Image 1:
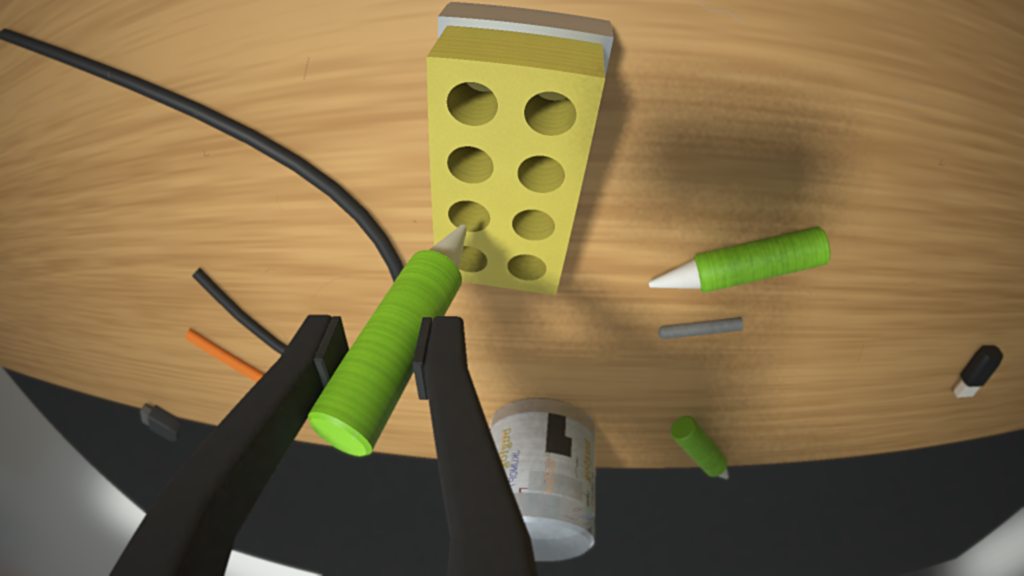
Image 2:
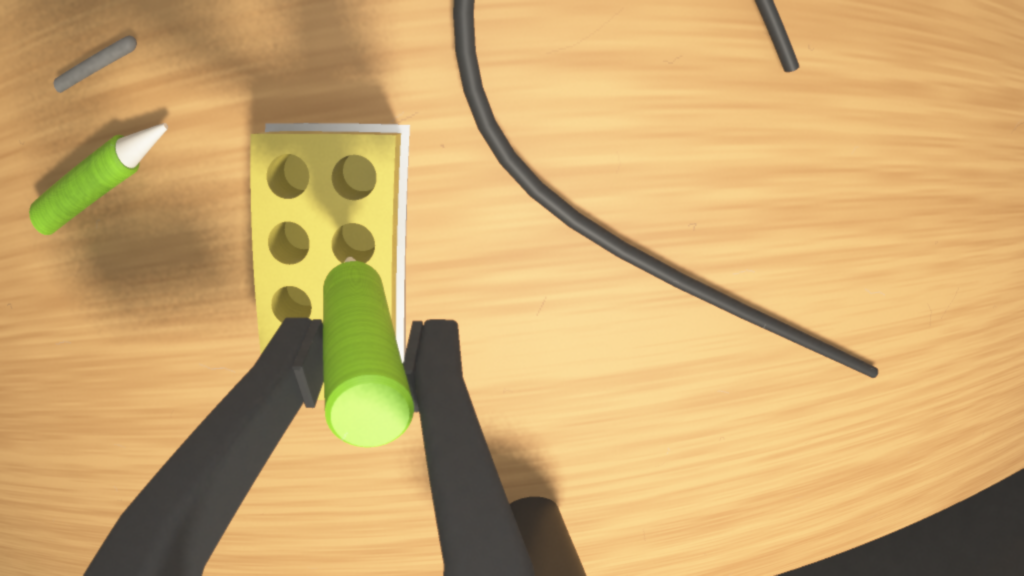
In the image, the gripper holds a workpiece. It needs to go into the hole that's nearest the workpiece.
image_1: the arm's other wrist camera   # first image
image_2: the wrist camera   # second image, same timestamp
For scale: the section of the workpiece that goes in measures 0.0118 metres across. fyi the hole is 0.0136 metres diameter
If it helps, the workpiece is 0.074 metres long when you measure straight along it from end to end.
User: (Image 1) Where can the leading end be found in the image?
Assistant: [463, 227]
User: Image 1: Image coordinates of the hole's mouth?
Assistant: [469, 216]
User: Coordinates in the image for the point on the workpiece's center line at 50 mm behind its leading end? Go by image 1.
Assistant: [386, 353]
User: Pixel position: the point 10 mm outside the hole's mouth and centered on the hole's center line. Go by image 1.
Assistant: [463, 239]
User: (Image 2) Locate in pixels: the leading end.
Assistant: [349, 260]
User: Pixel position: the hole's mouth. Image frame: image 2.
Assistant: [353, 245]
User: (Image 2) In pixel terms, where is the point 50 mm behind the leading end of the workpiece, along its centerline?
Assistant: [360, 346]
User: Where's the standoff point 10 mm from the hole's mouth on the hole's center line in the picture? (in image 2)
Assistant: [347, 253]
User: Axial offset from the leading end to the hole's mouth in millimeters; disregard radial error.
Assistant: 8.0 mm
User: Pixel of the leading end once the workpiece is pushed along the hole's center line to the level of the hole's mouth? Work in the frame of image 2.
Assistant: [354, 253]
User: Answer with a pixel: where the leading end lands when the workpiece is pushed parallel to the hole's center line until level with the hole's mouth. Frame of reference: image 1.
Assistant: [468, 210]
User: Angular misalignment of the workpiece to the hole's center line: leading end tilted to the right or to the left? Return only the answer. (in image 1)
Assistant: right
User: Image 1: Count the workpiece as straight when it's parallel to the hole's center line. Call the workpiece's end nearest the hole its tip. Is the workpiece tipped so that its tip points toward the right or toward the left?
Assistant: Its tip points toward the right.
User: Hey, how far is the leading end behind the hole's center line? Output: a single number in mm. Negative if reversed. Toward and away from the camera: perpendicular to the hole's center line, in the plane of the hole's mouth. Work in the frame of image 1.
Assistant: -2.6
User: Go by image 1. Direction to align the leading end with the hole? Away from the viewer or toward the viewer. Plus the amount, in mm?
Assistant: away, 2.6 mm
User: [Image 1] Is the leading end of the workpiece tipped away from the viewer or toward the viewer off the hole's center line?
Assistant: away
